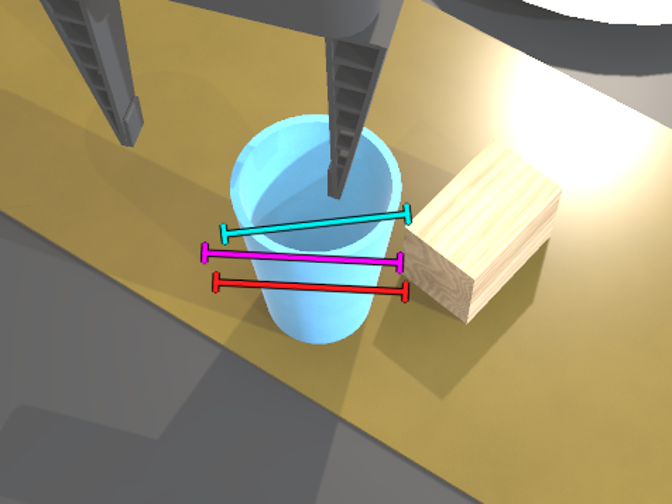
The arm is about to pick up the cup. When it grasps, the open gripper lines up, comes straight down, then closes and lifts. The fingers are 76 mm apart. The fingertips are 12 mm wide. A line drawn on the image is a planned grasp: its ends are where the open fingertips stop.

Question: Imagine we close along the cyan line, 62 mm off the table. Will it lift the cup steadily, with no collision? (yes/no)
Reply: yes
